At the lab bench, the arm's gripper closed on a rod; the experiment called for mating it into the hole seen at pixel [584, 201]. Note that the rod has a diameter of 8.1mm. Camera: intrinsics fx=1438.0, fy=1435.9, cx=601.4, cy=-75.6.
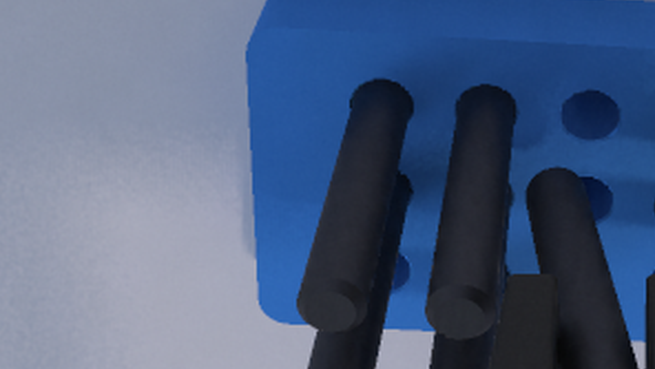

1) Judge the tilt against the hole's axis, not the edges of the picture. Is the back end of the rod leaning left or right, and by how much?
Right, 8°

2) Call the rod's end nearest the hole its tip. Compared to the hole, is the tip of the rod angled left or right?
Left.

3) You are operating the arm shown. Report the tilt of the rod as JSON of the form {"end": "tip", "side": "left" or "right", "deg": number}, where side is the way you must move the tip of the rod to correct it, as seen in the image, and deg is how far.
{"end": "tip", "side": "right", "deg": 8}

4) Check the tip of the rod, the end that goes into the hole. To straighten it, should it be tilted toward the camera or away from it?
Toward the camera

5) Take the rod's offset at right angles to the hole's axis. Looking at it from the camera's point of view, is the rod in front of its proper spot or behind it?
front

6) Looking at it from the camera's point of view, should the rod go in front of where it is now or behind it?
behind

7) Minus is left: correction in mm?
4.2 mm

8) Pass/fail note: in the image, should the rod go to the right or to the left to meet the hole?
To the right

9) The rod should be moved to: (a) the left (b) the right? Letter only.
b
